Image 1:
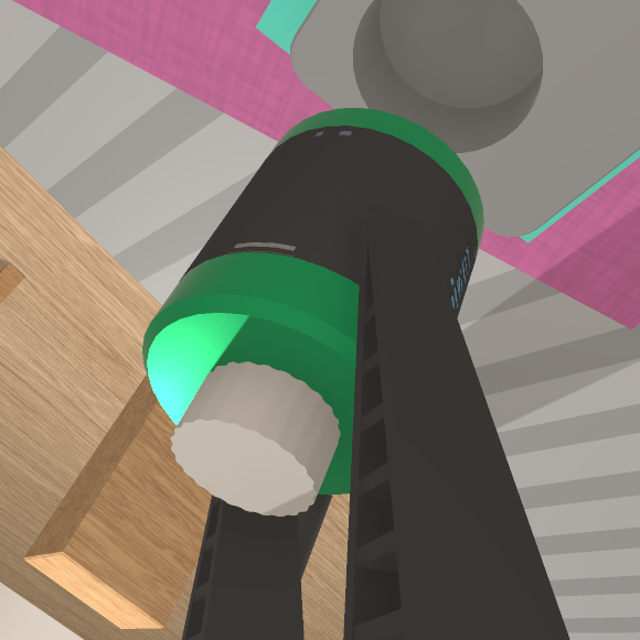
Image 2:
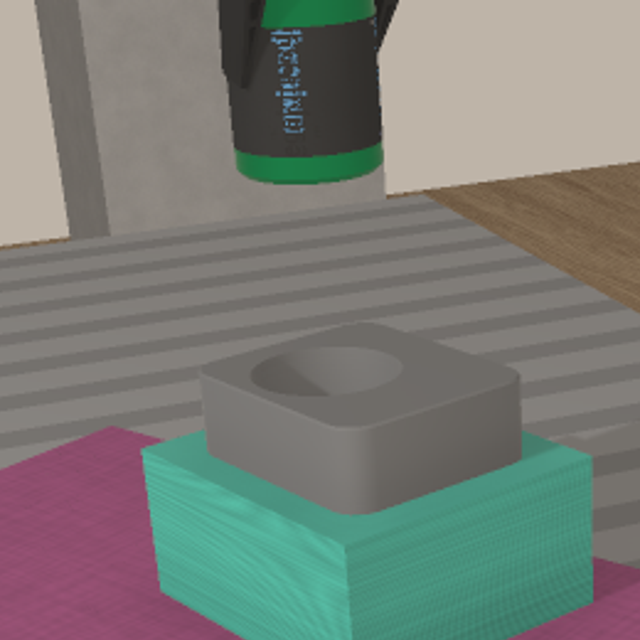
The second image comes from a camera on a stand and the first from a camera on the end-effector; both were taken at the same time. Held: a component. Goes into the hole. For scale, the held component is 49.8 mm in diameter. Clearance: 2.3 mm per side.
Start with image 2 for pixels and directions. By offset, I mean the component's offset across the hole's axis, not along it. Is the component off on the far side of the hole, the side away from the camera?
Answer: Yes
